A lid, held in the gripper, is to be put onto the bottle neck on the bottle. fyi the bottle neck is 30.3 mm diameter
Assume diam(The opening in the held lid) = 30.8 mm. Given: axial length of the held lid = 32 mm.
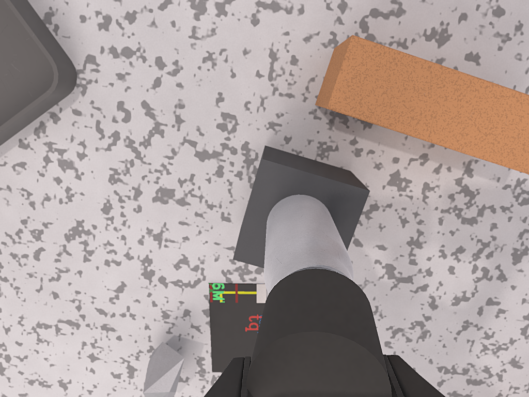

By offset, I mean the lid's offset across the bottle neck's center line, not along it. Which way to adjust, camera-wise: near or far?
Far.
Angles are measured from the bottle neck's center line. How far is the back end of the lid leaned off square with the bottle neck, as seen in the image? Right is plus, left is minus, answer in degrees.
-6°
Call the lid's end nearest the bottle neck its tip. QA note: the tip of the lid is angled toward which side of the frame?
Right
